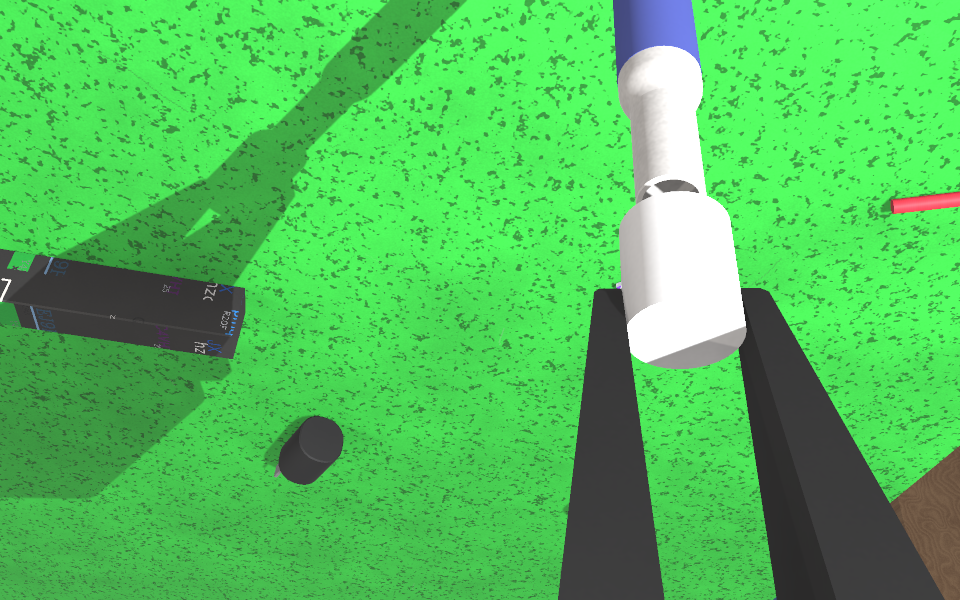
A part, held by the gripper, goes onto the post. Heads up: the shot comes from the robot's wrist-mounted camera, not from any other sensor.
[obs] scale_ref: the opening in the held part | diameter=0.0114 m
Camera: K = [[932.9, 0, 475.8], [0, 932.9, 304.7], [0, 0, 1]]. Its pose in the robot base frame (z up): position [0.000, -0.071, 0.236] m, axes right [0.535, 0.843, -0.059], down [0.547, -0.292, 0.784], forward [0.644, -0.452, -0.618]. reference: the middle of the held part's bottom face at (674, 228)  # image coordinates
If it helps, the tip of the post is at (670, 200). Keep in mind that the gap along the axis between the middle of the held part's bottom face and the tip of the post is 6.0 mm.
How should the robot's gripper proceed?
It's lined up and straight, so slide it straight on.
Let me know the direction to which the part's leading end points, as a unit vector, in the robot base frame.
[0.00, 0.00, -1.00]
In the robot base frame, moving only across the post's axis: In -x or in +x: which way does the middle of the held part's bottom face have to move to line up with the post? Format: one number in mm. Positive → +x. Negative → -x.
0.1
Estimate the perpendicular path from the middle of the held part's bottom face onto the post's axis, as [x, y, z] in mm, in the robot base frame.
[0.1, -0.1, 0.0]
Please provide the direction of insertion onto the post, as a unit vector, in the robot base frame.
[0.00, 0.00, -1.00]
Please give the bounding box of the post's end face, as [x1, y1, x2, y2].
[635, 175, 706, 224]
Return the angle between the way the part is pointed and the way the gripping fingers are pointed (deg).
5.9
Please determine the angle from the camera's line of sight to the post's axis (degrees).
45.7
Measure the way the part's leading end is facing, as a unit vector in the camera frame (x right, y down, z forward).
[0.06, -0.78, 0.62]
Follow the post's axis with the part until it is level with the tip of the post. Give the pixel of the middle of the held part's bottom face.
(671, 199)
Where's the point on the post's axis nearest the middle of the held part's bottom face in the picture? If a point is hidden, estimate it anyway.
(673, 229)
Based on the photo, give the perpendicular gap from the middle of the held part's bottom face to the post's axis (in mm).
0.1
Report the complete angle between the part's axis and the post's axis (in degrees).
0.0
